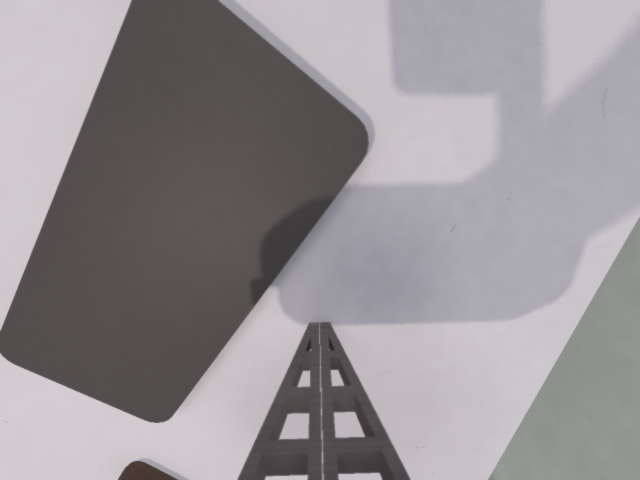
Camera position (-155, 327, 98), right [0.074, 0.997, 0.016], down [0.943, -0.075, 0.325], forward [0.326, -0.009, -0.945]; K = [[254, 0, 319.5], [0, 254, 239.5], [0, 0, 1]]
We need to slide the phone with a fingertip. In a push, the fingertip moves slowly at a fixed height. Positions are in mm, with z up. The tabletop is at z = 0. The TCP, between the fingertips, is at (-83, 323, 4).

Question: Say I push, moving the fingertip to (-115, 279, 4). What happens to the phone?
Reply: It slides along with almost no turn.

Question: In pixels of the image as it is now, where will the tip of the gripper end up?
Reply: (204, 268)

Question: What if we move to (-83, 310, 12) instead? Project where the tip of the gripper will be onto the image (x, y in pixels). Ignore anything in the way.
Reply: (287, 340)
